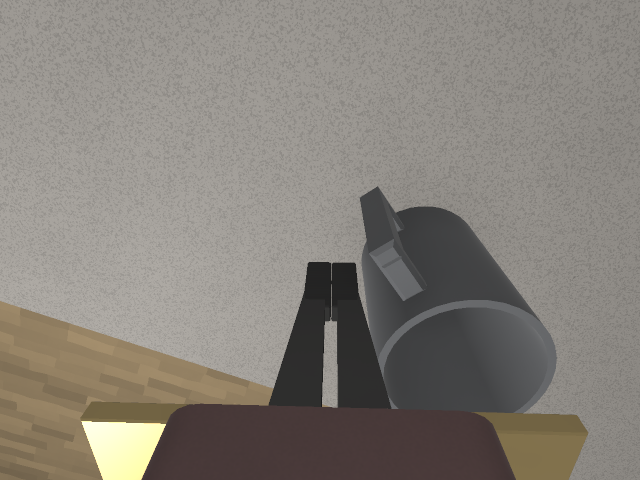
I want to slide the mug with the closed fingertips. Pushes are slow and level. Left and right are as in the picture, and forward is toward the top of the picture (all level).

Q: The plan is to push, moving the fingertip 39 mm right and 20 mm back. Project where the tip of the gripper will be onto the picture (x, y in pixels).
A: (412, 306)

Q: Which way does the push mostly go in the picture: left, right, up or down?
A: right

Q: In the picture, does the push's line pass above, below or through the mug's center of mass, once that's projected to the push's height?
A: Through it

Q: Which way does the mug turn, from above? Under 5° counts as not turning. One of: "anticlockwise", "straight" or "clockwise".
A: straight

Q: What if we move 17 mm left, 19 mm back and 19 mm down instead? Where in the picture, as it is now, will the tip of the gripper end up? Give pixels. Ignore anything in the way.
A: (299, 282)

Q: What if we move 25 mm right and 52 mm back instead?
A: (378, 356)

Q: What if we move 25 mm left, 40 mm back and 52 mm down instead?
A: (291, 282)
